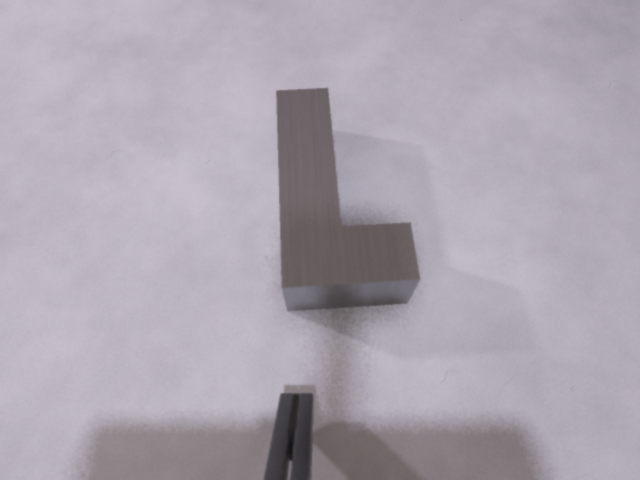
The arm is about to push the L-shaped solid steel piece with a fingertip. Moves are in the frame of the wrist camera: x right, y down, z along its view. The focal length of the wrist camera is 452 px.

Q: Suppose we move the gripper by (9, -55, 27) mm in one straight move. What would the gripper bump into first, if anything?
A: The L-shaped solid steel piece
